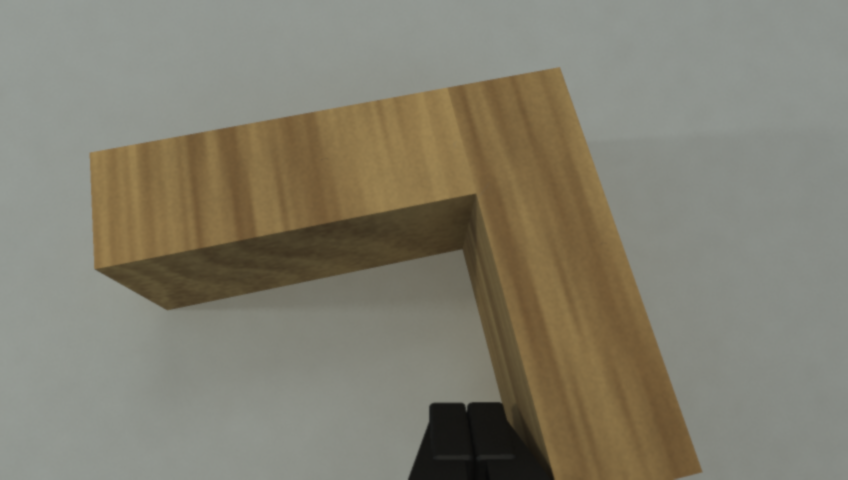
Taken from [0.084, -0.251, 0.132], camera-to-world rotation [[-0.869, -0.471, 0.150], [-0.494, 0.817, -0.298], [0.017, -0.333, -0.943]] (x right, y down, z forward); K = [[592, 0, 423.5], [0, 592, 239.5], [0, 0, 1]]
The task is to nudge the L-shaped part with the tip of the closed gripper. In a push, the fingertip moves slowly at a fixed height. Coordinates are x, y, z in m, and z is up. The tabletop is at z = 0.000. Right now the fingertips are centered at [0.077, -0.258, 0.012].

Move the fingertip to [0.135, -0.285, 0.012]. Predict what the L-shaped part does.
It slides, and turns clockwise by about 20° (seen from above).

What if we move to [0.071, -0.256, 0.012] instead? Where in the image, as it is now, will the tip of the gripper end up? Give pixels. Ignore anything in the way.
[487, 462]

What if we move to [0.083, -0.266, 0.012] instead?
[455, 387]
